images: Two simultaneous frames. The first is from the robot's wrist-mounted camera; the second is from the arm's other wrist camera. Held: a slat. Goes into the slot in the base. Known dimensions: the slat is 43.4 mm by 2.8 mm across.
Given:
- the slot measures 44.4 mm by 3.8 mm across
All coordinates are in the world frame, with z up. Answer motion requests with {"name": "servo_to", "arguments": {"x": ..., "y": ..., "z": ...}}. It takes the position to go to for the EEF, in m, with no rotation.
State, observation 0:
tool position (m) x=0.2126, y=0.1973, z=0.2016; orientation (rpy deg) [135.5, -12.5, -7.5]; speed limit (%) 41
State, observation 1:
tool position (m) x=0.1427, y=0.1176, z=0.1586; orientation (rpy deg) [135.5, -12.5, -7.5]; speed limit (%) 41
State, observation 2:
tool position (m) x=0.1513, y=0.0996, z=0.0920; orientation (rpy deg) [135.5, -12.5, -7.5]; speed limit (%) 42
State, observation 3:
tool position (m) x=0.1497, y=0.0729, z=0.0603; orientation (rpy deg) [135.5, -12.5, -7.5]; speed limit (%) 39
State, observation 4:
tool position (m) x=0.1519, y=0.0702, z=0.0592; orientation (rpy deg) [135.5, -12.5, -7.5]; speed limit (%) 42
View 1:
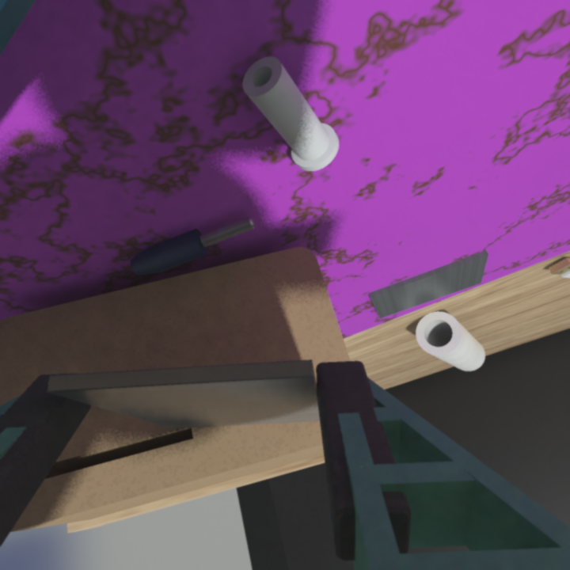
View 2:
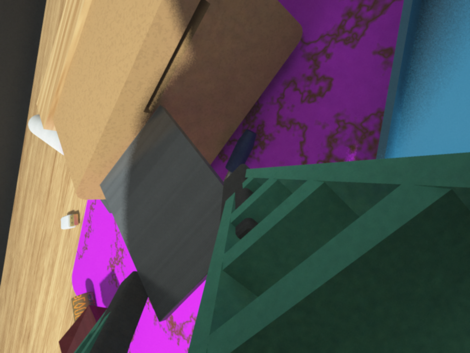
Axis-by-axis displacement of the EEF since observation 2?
x=0.0006, y=-0.0294, z=-0.0328
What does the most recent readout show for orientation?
[135.5, -12.5, -7.5]
